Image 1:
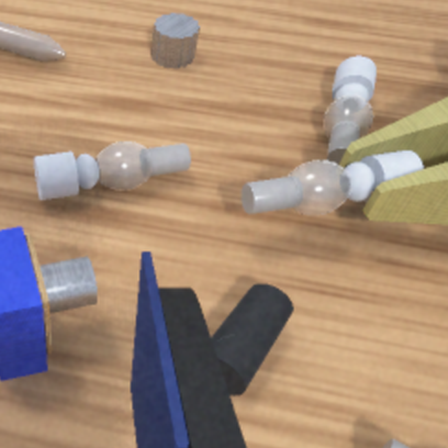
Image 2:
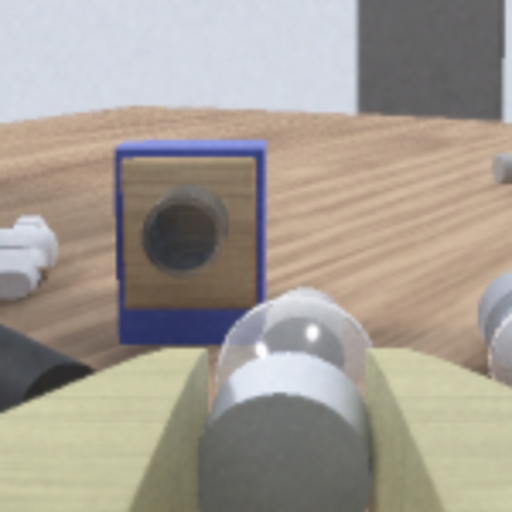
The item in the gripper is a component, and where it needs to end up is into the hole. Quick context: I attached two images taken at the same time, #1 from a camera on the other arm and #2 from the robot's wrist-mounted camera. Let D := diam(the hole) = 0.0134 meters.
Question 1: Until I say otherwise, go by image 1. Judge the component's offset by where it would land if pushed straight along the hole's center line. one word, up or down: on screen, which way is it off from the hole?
up
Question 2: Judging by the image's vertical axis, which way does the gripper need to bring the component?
Down
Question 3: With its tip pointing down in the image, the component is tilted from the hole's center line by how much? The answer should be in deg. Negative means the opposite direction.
-2
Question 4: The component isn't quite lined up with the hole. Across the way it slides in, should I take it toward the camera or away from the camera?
toward
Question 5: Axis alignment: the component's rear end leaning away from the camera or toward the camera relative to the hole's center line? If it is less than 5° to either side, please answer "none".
none
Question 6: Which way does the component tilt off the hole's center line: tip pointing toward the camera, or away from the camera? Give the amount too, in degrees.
Away, 1°
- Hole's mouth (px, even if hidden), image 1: [91, 280]
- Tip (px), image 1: [247, 198]
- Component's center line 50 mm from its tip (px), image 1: [371, 179]
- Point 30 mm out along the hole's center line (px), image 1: [176, 263]
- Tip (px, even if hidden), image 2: [305, 326]
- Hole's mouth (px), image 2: [182, 237]
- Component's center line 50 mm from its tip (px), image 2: [288, 432]
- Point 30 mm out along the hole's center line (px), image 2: [167, 266]
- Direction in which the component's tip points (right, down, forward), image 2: [0.05, -0.27, 0.96]
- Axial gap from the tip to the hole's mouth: 66.5 mm
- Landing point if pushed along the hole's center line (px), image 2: [304, 246]
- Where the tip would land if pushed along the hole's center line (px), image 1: [74, 231]
